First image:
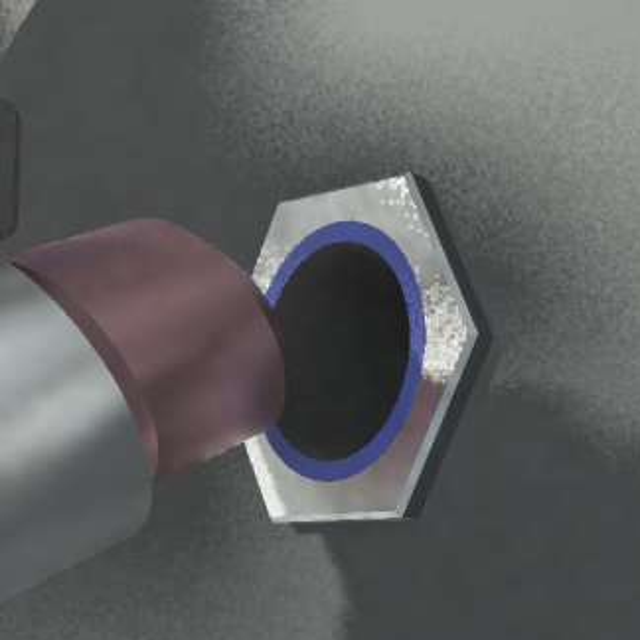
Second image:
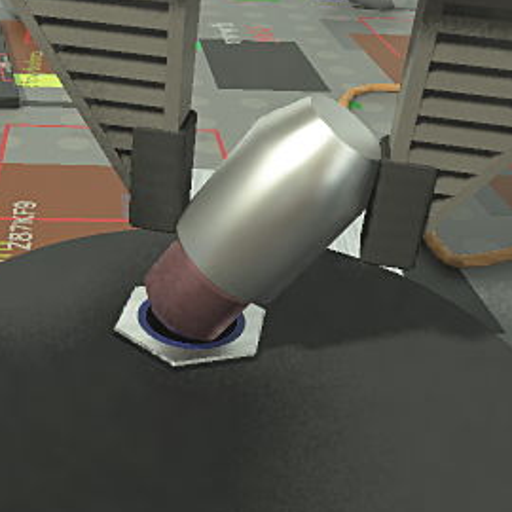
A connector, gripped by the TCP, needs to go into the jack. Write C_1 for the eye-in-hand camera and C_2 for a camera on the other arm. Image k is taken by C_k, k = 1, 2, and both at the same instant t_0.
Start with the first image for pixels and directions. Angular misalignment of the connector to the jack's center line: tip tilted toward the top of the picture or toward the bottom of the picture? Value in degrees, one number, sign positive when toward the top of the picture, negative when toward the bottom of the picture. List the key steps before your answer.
Tip at (225,320)
10 mm back along its center line: (87,373)
If it were straight, that would be at (64,283)
The difference has a component of 83.2 px toward the bottom of the picture
At about 16.22 px/mm, that's 83.2 / 16.22 = 5.1 mm
Its back end leans asin(5.1 / 10) = 31° that way, so its tip points toward the top of the picture
=> 31
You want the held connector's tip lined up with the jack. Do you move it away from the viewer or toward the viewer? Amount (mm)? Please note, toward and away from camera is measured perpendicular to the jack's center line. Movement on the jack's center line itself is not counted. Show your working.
The first image: tip at (225,320), jack at (334,351)
The second image: tip at (176,311), jack at (191,317)
Let g be the gap along the axis, d the offset away from the first image's camera, and s the offset downward in the first image
s ≈ -0.4 mm
In the first image it looks 6.8 mm out along the axis: 0.82 g + 0.58 d = 6.8
In the second image it looks 0.8 mm out along the axis: 0.84 g - 0.51 d - 0.21 s = 0.8
Solving: g = 4.3 mm, d = 5.7 mm
=> 5.7 mm toward
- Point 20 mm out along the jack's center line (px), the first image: (4,276)
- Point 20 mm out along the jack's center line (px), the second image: (201,210)
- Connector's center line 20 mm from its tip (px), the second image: (253,227)
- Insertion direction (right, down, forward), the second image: [-0.05, 0.84, 0.54]
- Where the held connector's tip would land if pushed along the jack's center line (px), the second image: (174,333)
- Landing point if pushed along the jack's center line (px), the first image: (284,334)
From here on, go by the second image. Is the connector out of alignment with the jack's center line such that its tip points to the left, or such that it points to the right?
Left
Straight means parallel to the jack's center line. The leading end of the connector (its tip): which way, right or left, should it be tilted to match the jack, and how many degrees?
Right, 31°
